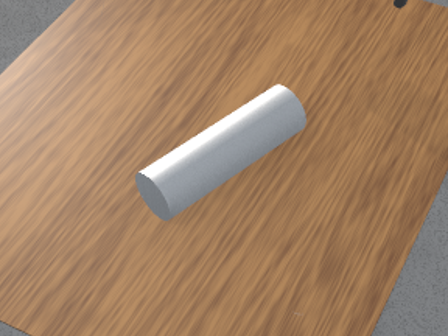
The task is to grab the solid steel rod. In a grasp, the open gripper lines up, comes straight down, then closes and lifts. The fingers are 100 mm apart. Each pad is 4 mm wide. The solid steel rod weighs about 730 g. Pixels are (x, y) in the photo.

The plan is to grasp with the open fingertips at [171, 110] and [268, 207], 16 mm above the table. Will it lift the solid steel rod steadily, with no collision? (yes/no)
yes
